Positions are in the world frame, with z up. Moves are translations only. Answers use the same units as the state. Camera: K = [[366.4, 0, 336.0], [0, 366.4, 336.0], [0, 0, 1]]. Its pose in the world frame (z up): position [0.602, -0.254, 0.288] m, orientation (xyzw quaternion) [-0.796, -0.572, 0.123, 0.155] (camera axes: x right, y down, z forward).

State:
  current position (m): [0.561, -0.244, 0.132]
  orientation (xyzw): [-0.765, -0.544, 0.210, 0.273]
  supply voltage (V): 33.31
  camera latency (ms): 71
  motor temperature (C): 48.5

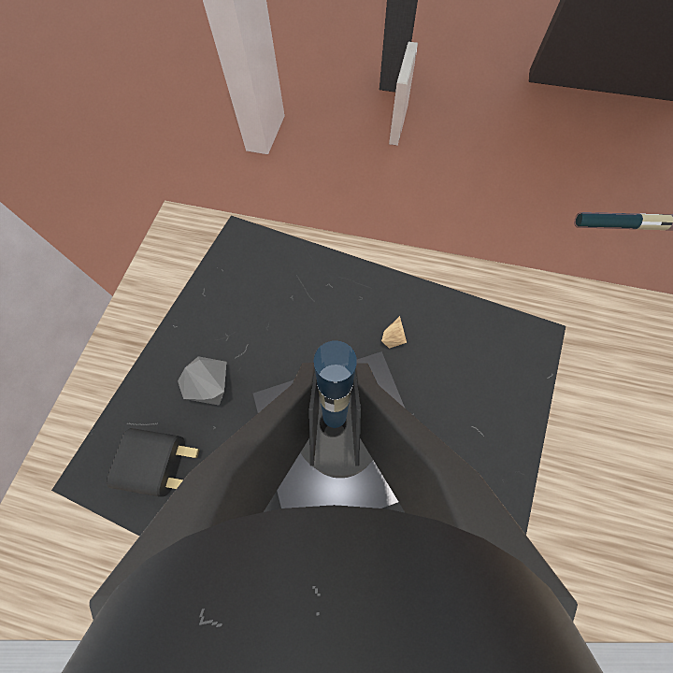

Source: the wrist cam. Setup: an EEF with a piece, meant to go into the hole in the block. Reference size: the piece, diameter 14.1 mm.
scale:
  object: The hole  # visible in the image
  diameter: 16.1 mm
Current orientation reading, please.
[-0.765, -0.544, 0.210, 0.273]
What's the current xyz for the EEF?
[0.561, -0.244, 0.132]
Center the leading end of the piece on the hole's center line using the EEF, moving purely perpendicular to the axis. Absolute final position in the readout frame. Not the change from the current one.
[0.564, -0.246, 0.132]
